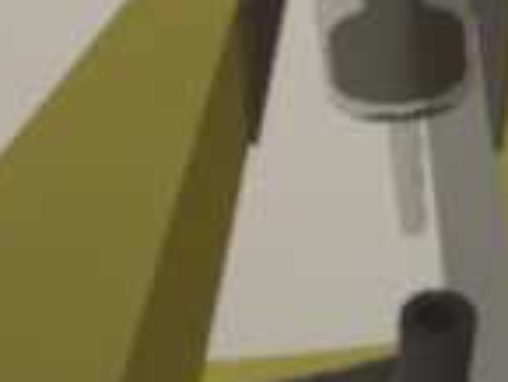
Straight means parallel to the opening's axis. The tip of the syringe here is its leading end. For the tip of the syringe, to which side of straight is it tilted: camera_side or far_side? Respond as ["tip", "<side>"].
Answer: ["tip", "camera_side"]
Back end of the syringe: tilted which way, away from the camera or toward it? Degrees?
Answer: Away from the camera, 6.7°
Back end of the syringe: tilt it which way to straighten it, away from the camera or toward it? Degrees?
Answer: Toward the camera, 6.7°
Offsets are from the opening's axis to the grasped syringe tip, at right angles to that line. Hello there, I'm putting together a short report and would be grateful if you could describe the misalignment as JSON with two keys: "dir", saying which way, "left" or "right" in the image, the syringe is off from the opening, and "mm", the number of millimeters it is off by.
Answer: {"dir": "left", "mm": 4.3}
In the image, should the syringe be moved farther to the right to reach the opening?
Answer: Yes
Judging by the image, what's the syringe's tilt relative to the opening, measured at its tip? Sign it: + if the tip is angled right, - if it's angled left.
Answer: 5.7°
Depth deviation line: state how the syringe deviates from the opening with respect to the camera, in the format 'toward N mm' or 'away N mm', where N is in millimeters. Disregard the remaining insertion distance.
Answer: away 3.9 mm
